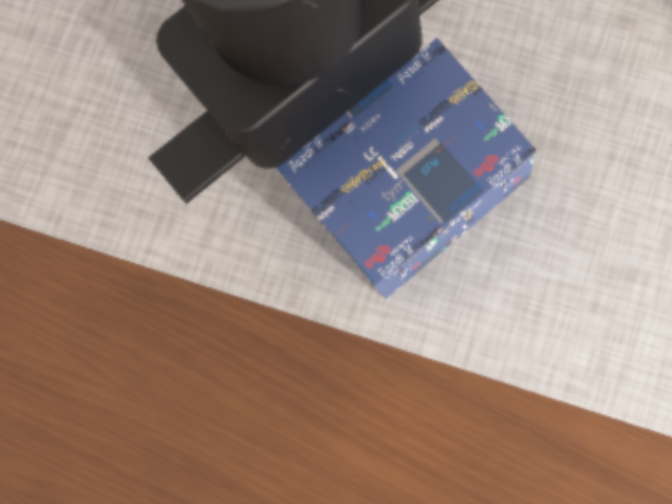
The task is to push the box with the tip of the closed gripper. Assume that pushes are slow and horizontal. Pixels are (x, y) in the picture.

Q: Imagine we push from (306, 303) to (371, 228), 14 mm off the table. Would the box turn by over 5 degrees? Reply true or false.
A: false
